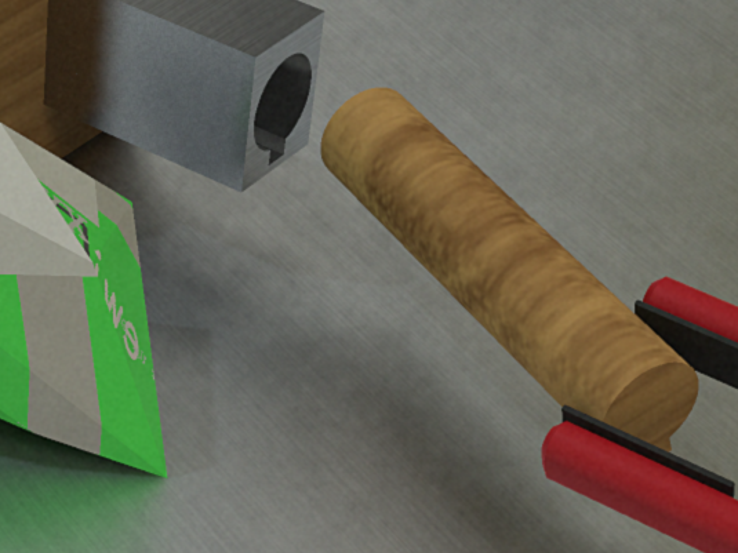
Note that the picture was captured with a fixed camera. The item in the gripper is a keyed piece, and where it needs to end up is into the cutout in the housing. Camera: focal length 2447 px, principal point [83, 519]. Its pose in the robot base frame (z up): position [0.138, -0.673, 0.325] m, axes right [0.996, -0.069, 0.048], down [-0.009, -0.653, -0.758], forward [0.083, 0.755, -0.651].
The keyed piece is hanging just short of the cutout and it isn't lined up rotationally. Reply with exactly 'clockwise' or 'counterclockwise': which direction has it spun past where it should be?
counterclockwise

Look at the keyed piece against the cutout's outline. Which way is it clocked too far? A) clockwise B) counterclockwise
B

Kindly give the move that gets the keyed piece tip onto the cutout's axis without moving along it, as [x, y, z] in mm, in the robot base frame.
[-1.2, -1.4, 0.2]

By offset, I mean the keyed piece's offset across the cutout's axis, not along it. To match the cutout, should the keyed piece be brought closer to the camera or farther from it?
Closer

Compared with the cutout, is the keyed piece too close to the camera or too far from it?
Too far

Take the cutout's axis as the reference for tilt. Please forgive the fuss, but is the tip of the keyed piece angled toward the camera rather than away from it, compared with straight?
No

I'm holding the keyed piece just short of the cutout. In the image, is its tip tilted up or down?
Up

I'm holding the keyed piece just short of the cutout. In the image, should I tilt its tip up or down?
Down

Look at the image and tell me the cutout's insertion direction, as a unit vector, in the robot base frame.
[-0.75, 0.66, 0.00]
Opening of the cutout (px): [282, 102]
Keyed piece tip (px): [364, 132]
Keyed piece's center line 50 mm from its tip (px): [488, 253]
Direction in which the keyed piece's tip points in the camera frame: [-0.44, -0.61, 0.66]
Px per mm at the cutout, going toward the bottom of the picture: 4.5
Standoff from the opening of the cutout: 20.9 mm
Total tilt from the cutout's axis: 26°
